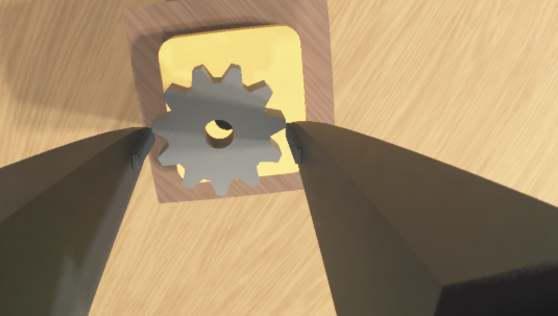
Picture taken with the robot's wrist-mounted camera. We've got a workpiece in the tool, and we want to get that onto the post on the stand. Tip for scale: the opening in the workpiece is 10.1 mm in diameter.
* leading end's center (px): (219,125)
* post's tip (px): (227,117)
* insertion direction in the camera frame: [-0.01, -0.30, 0.95]
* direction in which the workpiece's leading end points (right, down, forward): [-0.04, -0.28, 0.96]
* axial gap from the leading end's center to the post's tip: 6.3 mm
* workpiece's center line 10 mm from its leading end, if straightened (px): (218,134)
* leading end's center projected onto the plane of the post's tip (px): (220,119)
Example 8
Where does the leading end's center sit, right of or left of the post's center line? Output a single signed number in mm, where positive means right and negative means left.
-2.5
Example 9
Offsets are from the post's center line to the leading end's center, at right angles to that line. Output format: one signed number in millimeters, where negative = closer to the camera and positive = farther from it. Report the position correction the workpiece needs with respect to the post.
-1.0
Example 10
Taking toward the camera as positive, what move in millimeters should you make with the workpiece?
1.0 mm
